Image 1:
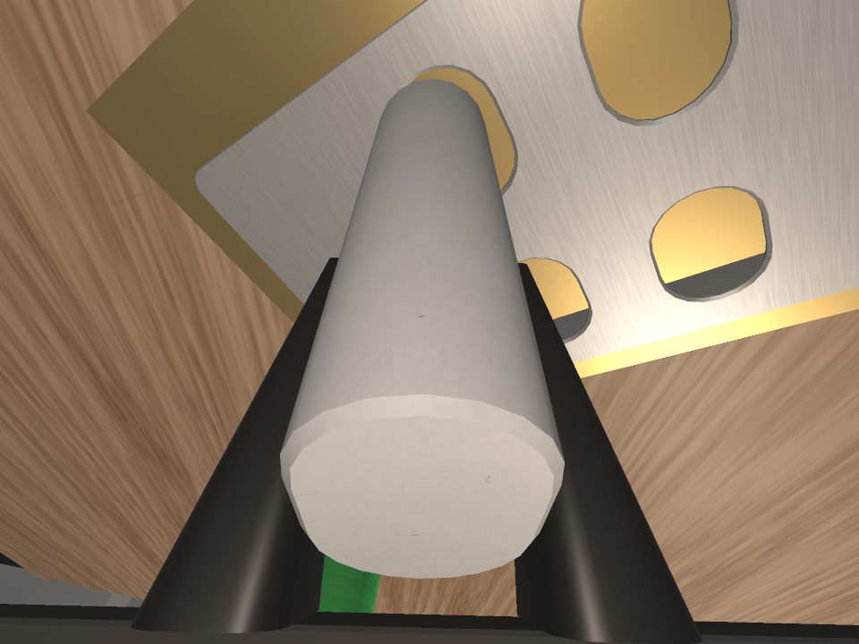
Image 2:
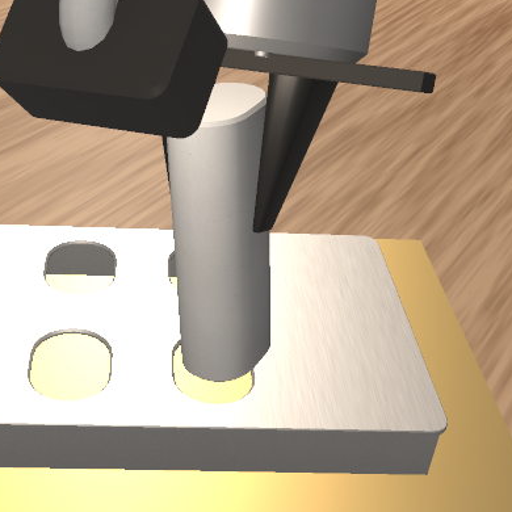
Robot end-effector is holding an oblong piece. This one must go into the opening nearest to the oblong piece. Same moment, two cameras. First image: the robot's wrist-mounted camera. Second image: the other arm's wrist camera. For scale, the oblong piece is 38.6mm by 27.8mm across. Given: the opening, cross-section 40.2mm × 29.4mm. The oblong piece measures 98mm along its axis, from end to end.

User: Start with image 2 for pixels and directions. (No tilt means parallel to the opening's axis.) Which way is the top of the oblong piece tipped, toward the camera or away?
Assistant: away
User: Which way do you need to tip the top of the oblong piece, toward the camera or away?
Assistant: toward
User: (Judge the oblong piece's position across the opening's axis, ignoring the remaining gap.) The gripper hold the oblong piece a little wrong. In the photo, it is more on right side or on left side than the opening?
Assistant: Right side
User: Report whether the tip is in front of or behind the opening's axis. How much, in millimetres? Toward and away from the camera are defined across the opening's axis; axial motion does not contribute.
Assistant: in front, 2.2 mm
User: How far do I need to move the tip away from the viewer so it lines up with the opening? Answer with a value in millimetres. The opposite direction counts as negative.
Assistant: 2.2
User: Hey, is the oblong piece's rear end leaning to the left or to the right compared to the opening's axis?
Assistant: left
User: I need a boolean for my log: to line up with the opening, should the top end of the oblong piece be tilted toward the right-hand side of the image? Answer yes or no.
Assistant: yes
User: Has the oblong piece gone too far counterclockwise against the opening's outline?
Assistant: No
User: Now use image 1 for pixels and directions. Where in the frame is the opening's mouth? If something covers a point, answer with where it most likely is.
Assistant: (454, 145)
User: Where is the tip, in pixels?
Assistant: (431, 156)
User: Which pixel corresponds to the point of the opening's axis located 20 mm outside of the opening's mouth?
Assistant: (445, 174)
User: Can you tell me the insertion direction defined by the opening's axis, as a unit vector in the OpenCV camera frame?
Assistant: [0.15, -0.66, 0.74]
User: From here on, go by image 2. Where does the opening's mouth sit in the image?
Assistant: (212, 366)
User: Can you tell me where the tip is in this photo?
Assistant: (226, 353)
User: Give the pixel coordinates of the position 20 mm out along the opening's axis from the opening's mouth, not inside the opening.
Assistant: (216, 324)
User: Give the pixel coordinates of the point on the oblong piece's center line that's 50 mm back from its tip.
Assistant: (222, 235)
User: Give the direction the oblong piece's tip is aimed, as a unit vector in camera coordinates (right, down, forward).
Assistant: [0.06, 0.86, 0.51]
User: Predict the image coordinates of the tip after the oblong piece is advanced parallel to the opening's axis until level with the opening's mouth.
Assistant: (224, 371)
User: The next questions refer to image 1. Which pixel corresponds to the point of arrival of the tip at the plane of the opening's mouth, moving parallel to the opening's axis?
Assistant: (435, 144)
